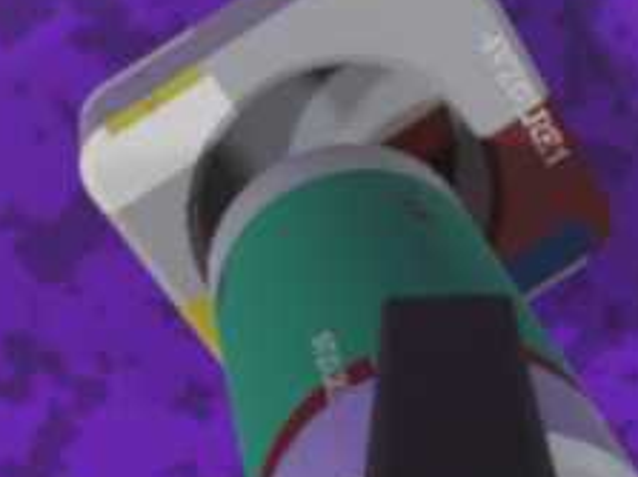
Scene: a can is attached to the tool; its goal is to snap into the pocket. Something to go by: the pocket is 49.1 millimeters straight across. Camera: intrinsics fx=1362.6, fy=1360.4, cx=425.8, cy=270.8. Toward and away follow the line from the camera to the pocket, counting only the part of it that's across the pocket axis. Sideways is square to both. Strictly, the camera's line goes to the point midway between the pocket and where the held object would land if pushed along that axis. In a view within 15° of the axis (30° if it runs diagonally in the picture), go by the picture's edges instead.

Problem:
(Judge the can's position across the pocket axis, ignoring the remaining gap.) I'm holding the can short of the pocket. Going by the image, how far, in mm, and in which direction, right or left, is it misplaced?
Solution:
4.9 mm, left
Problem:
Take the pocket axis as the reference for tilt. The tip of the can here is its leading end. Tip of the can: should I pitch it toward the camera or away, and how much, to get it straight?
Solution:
Away, 2°
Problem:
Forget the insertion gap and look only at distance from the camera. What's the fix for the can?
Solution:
Move it toward the camera.
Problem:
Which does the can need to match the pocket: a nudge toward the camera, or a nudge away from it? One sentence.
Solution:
It needs a nudge toward the camera.
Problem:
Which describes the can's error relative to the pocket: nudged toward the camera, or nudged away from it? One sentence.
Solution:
It's nudged away from the camera.
